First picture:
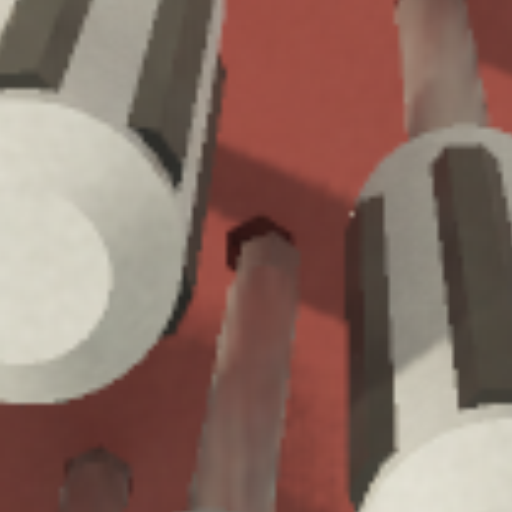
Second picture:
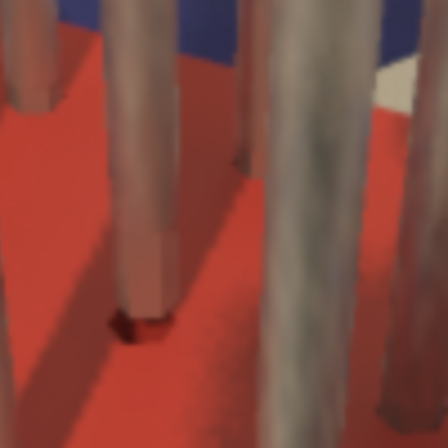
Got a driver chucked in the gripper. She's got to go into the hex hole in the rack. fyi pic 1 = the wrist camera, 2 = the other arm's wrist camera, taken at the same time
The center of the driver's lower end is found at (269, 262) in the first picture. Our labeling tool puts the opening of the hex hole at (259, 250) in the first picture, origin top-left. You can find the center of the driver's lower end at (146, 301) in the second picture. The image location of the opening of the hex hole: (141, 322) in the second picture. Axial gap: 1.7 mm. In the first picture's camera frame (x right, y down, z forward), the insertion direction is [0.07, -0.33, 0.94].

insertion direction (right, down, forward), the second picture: [0.03, 0.65, 0.76]
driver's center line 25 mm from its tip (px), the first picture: (253, 359)
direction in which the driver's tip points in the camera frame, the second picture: [0.02, 0.62, 0.78]
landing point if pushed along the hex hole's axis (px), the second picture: (147, 315)
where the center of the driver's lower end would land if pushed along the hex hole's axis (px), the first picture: (269, 256)
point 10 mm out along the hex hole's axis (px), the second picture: (139, 233)
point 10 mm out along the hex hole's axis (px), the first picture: (256, 286)
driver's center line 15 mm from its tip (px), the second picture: (143, 164)
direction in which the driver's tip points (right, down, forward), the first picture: [0.10, -0.33, 0.94]

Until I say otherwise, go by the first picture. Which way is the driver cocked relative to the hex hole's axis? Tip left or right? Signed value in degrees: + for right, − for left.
2
